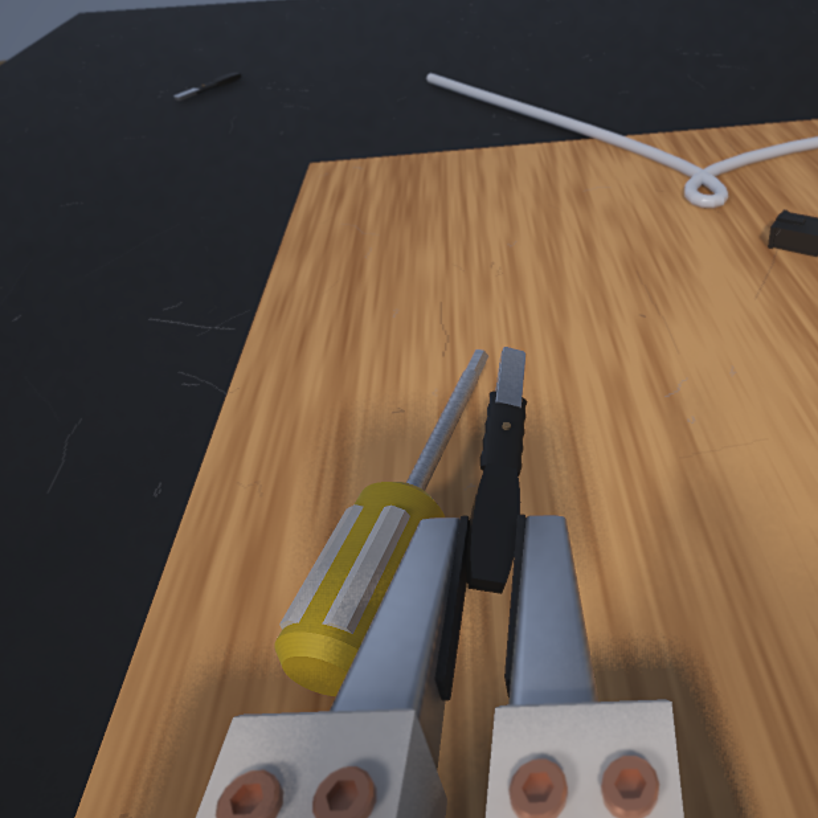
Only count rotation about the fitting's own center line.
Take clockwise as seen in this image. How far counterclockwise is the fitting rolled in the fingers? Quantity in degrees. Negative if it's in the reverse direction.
-19

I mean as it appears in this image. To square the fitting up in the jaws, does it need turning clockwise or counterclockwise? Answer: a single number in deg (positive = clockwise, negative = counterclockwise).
-19

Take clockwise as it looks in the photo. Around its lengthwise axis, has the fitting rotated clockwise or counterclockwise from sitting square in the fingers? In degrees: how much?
clockwise, 19 degrees

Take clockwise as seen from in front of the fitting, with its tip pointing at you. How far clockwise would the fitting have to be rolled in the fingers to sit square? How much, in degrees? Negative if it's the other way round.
19
